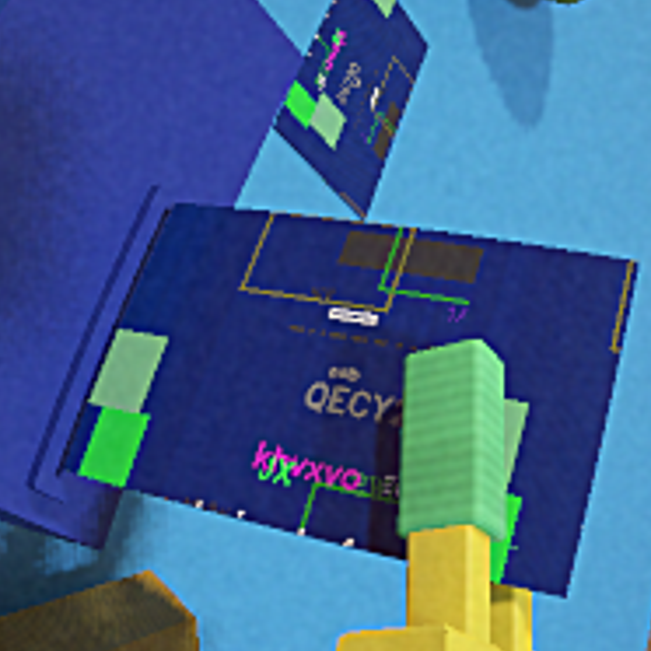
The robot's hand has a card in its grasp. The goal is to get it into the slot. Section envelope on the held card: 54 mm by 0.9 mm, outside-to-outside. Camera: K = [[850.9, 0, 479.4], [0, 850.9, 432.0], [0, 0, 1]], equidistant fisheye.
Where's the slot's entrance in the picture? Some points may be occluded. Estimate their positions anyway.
(112, 335)

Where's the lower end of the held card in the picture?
(119, 329)

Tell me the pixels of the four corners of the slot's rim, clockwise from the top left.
(163, 211), (168, 215), (62, 473), (56, 470)

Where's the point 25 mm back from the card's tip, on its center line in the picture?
(237, 349)

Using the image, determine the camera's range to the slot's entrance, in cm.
15.7 cm

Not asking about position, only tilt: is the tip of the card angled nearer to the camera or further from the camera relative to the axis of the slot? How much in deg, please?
15 degrees nearer

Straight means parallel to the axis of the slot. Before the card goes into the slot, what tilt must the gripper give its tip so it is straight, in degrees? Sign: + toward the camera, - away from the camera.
-15°

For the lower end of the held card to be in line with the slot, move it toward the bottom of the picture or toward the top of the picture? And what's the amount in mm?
1.1 mm down

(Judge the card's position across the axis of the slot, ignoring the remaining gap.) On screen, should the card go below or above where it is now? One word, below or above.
below

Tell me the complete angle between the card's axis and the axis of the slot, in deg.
17
